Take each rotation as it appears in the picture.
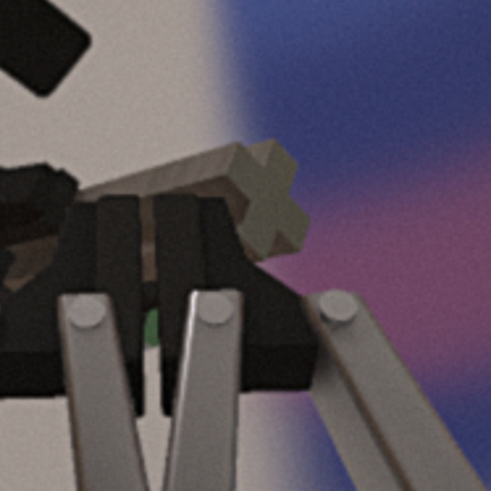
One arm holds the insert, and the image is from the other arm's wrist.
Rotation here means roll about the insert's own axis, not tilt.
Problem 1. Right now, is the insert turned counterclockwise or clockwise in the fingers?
clockwise
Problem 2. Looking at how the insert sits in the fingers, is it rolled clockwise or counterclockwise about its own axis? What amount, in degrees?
7° clockwise
